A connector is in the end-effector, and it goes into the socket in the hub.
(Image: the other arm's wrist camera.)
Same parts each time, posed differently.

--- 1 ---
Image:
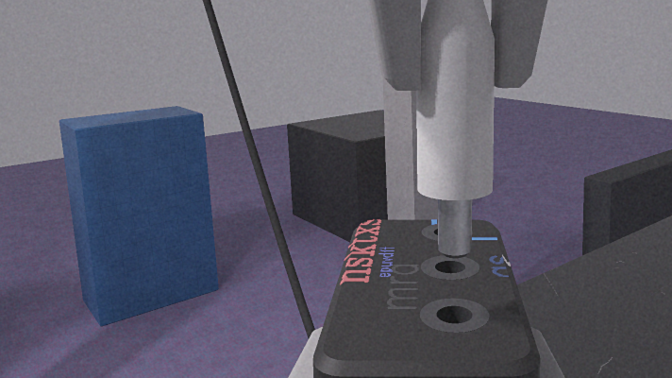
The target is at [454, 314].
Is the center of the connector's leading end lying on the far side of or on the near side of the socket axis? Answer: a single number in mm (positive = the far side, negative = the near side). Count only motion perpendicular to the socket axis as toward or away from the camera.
0.0
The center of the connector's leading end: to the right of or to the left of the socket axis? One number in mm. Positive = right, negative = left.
0.0
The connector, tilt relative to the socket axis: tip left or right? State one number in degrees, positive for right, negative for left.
0

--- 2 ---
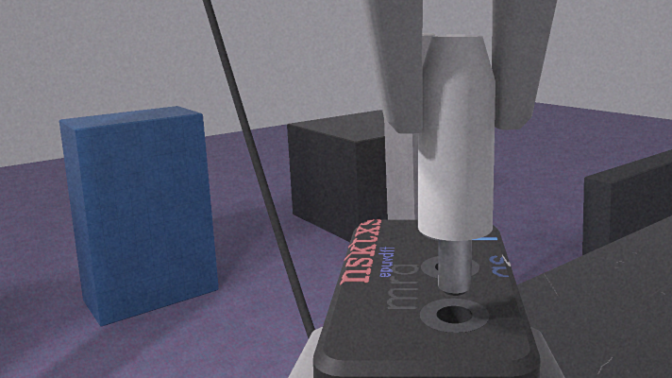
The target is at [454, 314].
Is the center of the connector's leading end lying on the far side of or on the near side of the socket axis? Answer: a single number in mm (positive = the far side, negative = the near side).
0.0
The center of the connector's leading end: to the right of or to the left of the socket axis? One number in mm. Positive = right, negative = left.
0.0
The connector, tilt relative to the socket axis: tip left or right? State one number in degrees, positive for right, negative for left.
0

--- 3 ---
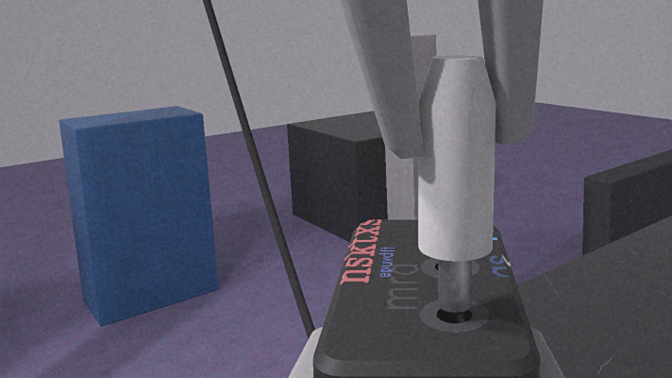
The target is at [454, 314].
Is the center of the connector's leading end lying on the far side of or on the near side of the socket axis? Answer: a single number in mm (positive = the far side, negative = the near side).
0.0
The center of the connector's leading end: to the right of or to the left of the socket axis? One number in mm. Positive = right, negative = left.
0.0
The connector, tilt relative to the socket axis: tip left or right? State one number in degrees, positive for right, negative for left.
0

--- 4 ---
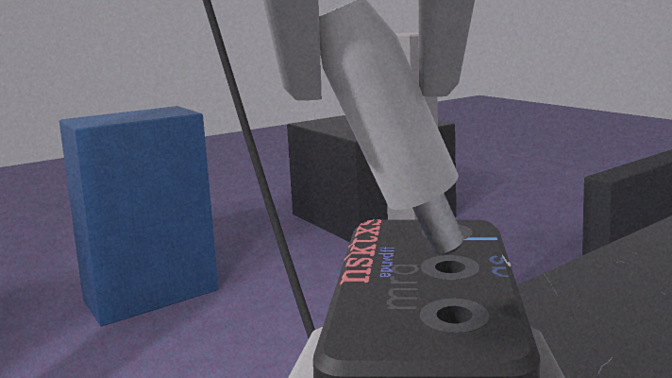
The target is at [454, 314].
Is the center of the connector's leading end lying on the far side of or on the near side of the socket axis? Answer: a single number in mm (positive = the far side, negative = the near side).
-1.0
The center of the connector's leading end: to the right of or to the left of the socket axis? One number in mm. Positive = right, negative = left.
-0.8
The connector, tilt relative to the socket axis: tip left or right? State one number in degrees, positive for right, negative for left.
23

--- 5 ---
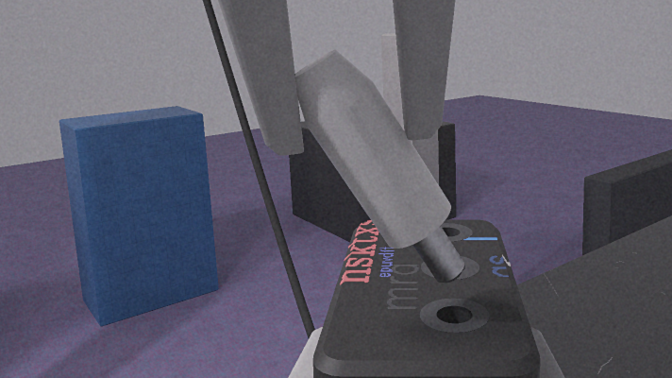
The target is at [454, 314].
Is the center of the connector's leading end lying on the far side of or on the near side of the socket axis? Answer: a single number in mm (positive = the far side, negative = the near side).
1.5
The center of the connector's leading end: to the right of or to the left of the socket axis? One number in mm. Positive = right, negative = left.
-0.4
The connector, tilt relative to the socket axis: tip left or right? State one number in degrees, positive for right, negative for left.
30

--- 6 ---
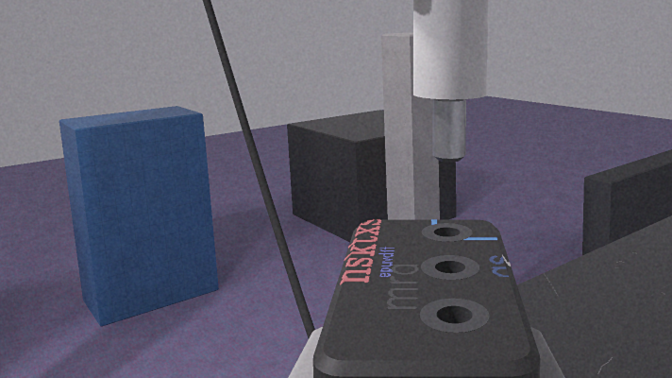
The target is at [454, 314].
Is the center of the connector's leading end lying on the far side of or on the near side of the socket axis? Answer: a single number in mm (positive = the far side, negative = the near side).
5.3
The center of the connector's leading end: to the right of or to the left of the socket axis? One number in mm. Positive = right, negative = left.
-1.1
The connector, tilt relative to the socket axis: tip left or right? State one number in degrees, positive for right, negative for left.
0

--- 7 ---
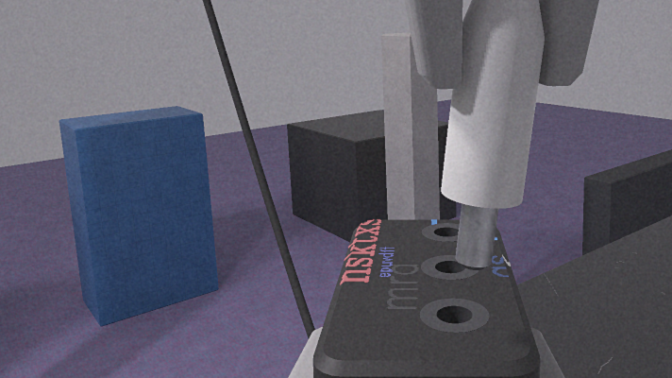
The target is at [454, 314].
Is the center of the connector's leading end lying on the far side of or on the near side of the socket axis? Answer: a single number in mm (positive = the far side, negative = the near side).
-7.5
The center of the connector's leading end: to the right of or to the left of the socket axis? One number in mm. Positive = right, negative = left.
2.8
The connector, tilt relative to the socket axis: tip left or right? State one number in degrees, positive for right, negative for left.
-6

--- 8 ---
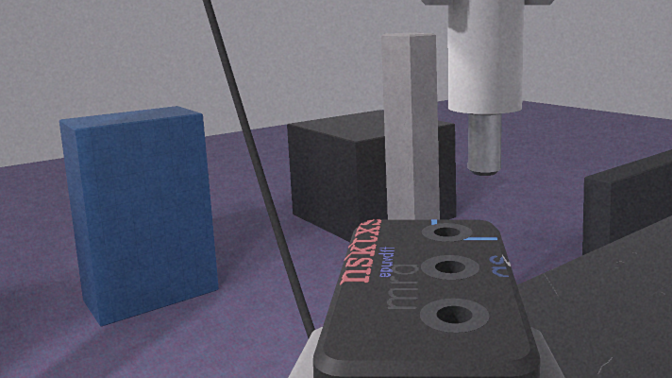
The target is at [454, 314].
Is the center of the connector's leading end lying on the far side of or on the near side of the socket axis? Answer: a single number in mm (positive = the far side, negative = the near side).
4.9
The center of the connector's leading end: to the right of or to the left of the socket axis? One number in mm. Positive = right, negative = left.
4.6
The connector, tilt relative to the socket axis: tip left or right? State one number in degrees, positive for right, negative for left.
0
